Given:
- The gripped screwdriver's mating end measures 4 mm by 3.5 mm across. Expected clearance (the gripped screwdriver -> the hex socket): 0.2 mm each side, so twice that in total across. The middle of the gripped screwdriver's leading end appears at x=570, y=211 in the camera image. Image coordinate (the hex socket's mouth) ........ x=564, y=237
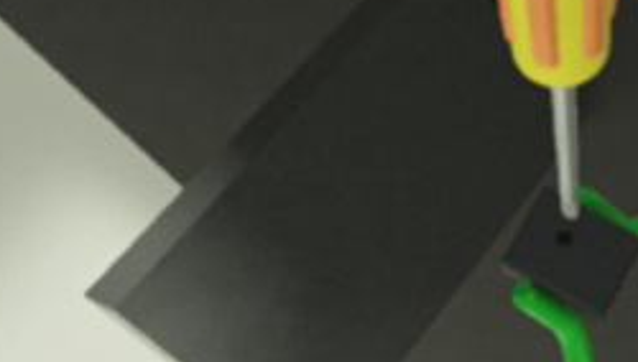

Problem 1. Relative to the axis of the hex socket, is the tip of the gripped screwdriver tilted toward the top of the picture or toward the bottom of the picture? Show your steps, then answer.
Tip at x=570, y=211
50 mm back along its center line: x=565, y=117
If it were straight, that would be at x=575, y=144
The difference has a component of 27.5 px toward the top of the picture
At about 5.37 px/mm, that's 27.5 / 5.37 = 5.1 mm
Its rear end leans asin(5.1 / 50) = 6° that way, so its tip points toward the bottom of the picture
So: down

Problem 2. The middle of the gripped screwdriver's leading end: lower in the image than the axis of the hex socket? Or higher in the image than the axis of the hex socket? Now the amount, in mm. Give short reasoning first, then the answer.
Tip at x=570, y=211, hex socket at x=564, y=237
Gap along the axis ≈ 29.9 mm
Pushed straight in, it lands at x=568, y=238
Its miss has a component of 1.6 px toward the bottom of the picture
Scale that way ≈ 3.78 px/mm
Offset = 1.6 / 3.78 = 0.4 mm
So: lower, 0.4 mm

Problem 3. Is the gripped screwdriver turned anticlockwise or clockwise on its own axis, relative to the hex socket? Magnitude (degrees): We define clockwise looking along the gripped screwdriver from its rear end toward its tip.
Can't tell exactly from this view: probably between 0 degrees and 39 degrees anticlockwise. A closer look or another angle would help.

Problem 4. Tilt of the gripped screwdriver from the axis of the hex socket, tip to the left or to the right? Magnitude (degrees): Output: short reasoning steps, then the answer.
Tip at x=570, y=211
50 mm back along its center line: x=565, y=117
If it were straight, that would be at x=575, y=144
The difference has a component of 10.6 px to the left
At about 5.63 px/mm, that's 10.6 / 5.63 = 1.9 mm
Its rear end leans asin(1.9 / 50) = 2° that way, so its tip points to the right
So: right, 2 degrees

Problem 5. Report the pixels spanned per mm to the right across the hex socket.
3.9

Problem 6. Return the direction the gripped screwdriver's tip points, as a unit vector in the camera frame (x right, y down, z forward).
[0.04, 0.30, 0.95]

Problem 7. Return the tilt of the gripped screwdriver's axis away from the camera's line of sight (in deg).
20 degrees

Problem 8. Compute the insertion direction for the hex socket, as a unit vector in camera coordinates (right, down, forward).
[0.00, 0.20, 0.98]
